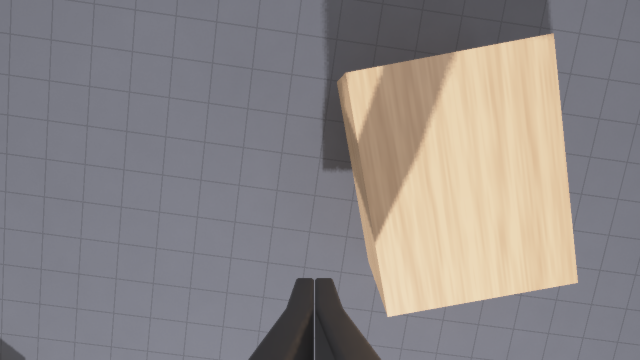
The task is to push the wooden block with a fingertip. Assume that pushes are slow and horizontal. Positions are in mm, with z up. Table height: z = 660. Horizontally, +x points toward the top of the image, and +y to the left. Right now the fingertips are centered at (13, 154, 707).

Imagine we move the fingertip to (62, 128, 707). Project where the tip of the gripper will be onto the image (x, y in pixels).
(399, 159)

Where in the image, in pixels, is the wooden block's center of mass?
(442, 170)

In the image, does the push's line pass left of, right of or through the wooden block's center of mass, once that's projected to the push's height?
Left of it

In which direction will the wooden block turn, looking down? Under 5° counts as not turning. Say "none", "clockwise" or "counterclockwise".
clockwise
